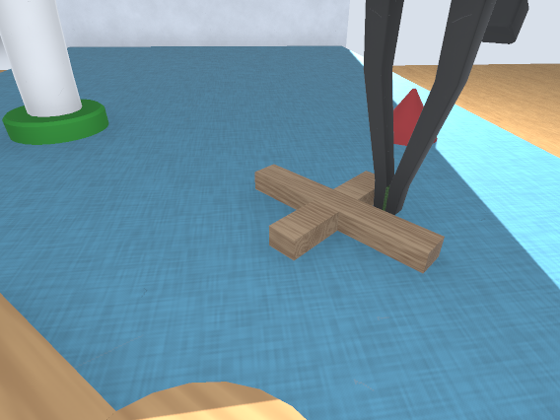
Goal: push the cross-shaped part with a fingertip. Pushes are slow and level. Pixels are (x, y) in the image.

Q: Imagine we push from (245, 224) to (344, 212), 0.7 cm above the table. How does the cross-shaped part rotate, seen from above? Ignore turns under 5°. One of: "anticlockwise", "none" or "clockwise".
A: anticlockwise
